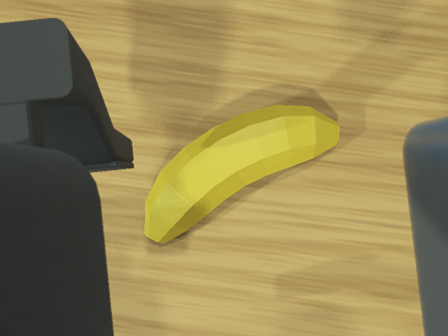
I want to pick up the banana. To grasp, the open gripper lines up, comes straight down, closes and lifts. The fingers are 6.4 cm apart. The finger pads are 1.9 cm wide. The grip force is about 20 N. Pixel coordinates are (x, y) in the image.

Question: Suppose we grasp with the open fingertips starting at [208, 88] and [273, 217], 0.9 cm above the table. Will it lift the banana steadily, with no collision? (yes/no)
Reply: yes
